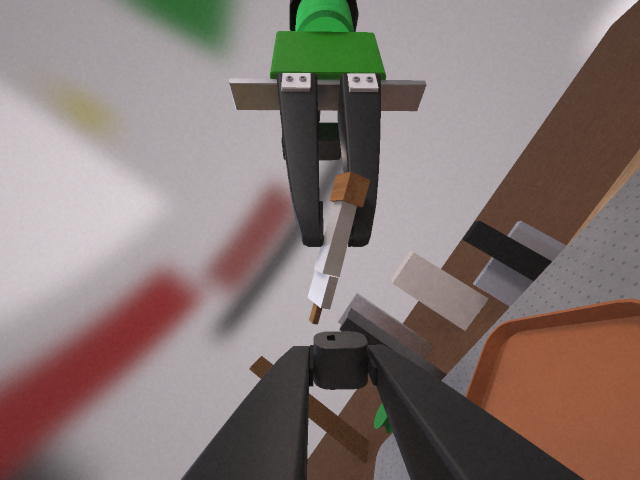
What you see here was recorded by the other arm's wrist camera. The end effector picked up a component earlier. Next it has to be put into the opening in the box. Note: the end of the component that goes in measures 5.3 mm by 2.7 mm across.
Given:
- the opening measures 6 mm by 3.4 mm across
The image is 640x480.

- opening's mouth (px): x=331, y=337
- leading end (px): x=313, y=322
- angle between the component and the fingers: 34.5°
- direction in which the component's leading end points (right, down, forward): [-0.27, 0.96, -0.01]
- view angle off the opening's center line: 68.3°
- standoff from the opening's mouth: 4.3 mm
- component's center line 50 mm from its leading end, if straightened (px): x=312, y=209
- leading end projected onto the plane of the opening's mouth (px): x=313, y=331
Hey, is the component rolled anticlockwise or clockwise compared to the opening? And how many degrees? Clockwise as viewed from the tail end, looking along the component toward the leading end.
Unclear from this view: somewhere between 8.0° anticlockwise and 47.0° anticlockwise. I'd look again from closer, or from another side.
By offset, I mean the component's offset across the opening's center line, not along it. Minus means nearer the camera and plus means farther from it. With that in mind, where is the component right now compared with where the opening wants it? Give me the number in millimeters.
+6.8 mm
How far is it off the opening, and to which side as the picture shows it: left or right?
7.7 mm to the left
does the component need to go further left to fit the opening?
no
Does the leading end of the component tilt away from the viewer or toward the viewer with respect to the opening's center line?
toward
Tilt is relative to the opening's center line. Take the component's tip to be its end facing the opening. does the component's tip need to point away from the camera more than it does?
yes
